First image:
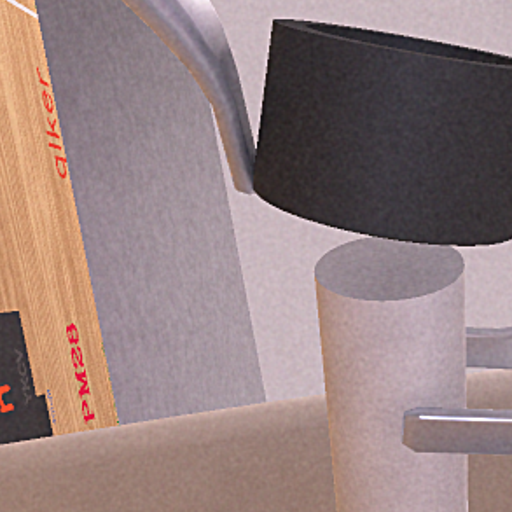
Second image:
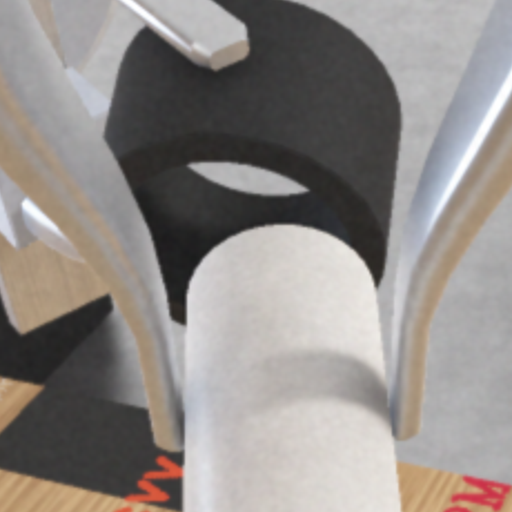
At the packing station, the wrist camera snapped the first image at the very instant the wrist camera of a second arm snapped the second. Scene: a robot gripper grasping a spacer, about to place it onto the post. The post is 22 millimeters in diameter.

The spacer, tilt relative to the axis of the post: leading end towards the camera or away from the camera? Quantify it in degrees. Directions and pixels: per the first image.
towards, 10.4°

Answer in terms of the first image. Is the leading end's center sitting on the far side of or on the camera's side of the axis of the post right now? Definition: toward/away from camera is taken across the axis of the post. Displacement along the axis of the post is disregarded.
camera's side

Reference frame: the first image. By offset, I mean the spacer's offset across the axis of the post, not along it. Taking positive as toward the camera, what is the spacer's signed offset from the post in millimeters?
+5 mm

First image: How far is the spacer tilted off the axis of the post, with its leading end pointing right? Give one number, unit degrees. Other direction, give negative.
-12.7

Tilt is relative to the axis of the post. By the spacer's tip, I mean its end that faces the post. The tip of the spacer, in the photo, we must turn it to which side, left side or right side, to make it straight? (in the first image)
right
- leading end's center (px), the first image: (386, 207)
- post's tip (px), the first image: (389, 265)
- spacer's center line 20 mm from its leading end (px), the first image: (412, 57)
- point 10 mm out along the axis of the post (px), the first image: (385, 202)
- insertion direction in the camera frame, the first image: [0.05, 0.86, 0.50]
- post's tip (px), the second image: (281, 305)
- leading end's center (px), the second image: (235, 248)
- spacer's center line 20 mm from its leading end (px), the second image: (257, 124)
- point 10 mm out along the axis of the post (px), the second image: (279, 252)
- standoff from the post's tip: 1.1 cm
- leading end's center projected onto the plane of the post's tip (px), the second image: (237, 309)
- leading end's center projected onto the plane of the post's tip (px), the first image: (390, 281)

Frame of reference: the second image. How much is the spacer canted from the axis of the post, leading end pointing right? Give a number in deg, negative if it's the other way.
-9.1

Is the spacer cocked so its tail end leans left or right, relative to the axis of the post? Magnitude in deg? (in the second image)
right, 9.1°
